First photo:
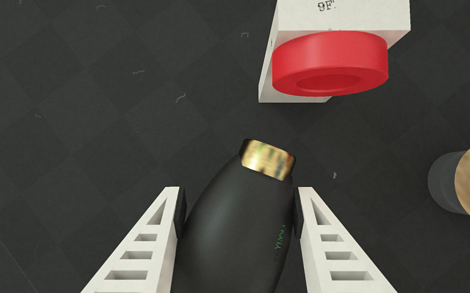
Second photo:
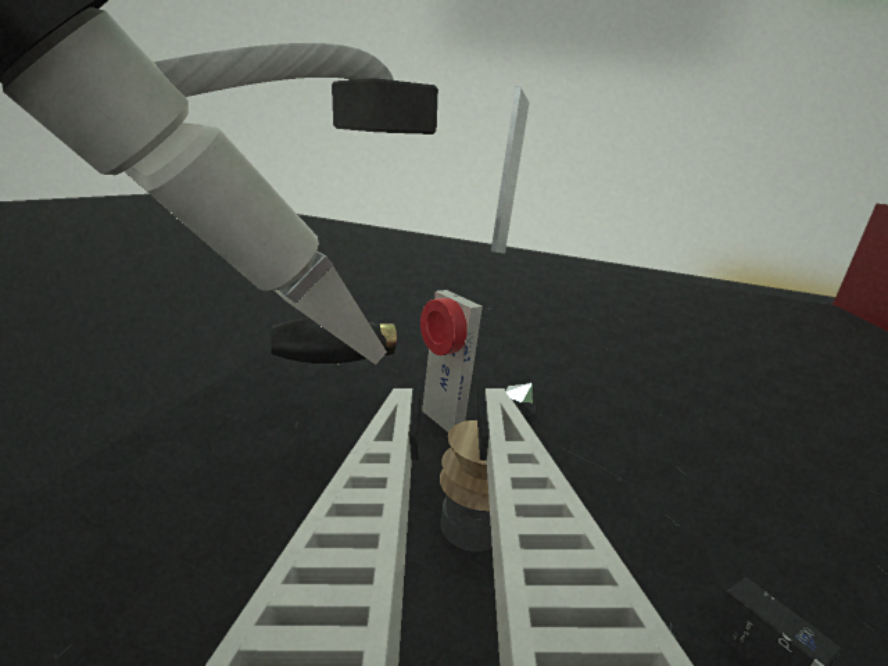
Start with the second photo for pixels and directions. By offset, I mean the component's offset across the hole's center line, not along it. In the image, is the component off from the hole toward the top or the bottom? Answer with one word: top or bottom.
bottom
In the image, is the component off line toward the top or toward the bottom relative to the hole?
Toward the bottom
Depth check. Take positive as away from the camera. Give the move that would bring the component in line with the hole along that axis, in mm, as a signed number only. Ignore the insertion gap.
-20.4
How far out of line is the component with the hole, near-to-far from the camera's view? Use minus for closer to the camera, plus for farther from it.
+20.4 mm
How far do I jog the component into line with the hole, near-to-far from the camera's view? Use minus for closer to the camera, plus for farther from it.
-20.4 mm
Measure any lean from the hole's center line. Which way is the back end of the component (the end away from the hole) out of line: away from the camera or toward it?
Away from the camera
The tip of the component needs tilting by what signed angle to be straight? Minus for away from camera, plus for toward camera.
-19°
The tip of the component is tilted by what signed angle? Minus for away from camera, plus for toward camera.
+19°
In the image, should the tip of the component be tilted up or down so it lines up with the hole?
up
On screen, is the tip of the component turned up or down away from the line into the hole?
down
